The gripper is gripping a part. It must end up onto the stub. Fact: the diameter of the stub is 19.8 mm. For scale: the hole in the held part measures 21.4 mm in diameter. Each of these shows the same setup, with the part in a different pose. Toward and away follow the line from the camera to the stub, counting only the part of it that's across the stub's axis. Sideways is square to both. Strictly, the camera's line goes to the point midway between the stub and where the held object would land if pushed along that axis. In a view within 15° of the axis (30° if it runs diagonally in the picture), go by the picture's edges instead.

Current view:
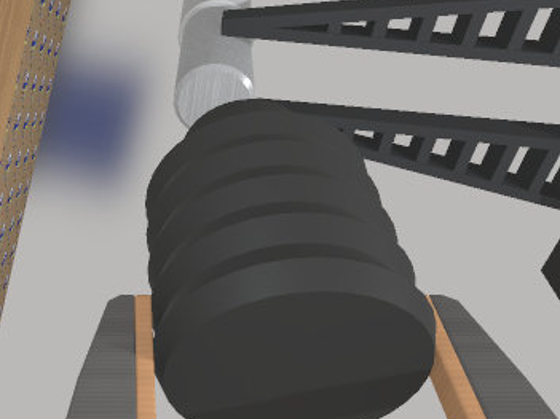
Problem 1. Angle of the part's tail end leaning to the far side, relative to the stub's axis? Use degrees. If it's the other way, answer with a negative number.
6
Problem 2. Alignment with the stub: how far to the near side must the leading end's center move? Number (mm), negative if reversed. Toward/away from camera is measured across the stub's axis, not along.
-4.8
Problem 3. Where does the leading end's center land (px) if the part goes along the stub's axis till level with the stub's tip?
(240, 85)

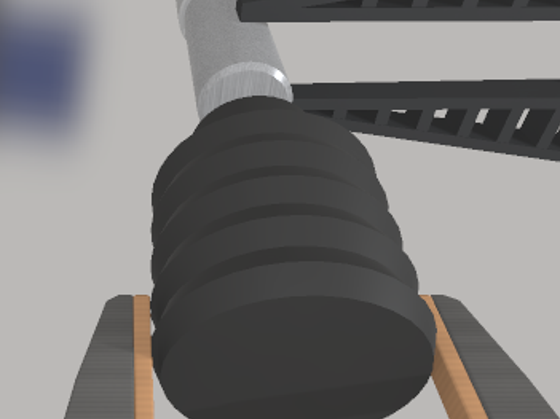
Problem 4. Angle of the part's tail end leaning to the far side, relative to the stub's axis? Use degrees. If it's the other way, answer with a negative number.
1
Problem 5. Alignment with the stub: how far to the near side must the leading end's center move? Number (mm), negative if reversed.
1.9
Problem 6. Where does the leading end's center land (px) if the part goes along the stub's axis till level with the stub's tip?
(244, 115)

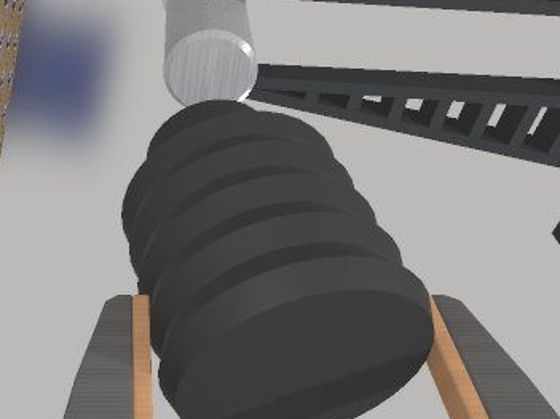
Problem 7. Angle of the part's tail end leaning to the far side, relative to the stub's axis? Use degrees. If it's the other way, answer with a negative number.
3
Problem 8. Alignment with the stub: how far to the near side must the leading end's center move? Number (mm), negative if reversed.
6.6
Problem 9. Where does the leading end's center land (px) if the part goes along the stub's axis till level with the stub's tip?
(205, 103)

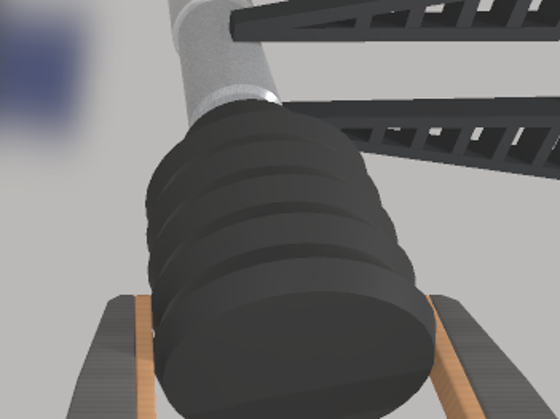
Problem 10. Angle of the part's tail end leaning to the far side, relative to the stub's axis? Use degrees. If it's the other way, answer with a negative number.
0
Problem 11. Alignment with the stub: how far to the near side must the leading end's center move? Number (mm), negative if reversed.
0.0
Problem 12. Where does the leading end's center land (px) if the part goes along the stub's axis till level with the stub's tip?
(237, 129)

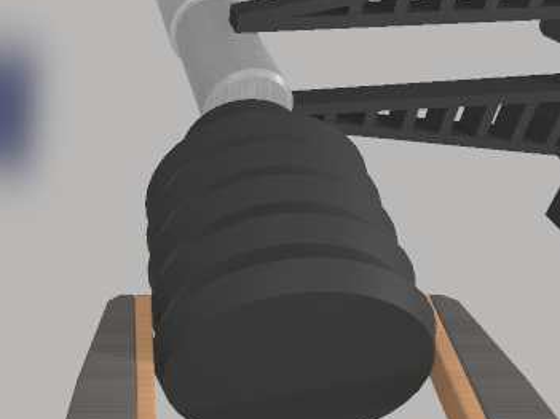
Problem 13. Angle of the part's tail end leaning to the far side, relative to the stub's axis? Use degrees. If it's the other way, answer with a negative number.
0
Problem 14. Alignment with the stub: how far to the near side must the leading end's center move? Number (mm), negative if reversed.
-2.1
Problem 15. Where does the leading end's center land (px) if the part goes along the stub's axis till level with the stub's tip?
(227, 113)

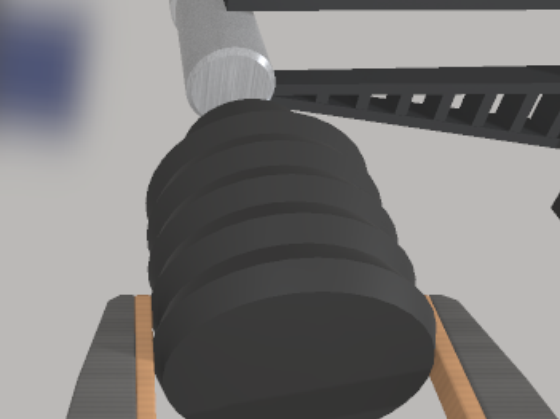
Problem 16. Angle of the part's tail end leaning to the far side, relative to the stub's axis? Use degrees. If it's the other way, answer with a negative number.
0
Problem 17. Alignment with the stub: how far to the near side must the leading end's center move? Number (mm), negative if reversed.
0.7
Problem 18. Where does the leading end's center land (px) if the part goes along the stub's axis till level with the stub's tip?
(230, 93)
